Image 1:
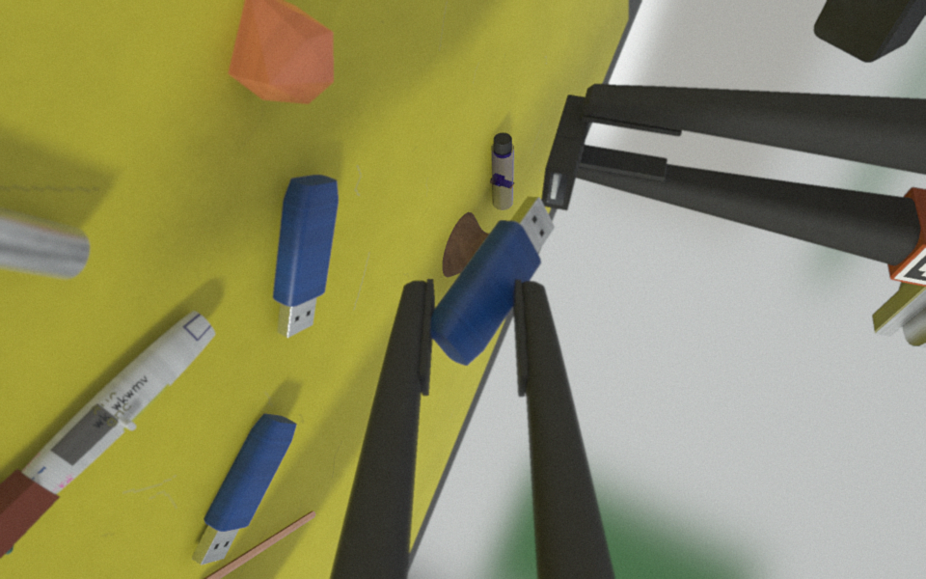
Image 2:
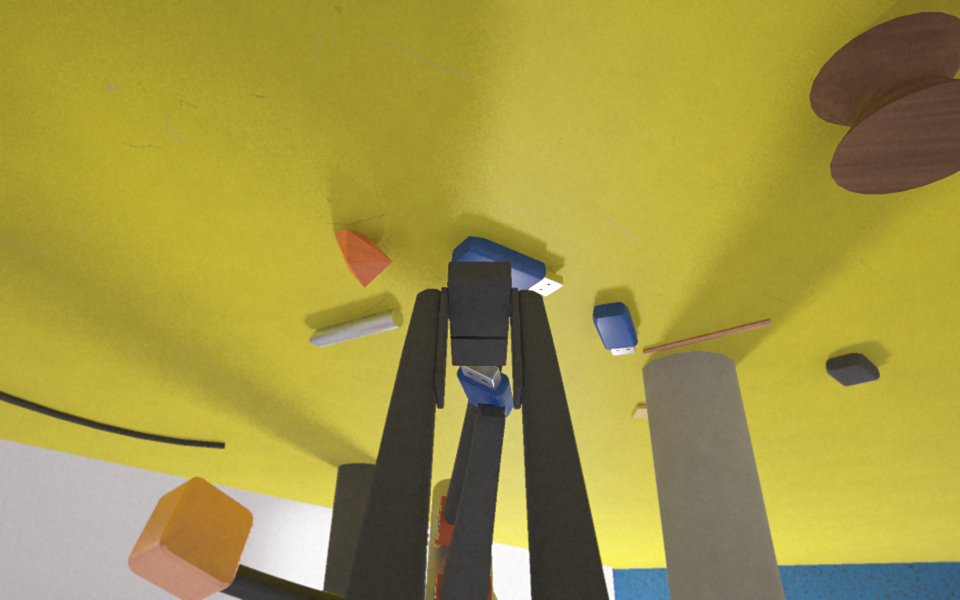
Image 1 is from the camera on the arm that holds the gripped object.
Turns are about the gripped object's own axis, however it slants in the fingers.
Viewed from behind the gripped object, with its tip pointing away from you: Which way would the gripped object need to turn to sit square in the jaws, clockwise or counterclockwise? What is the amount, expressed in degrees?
33° clockwise
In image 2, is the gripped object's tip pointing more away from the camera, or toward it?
toward
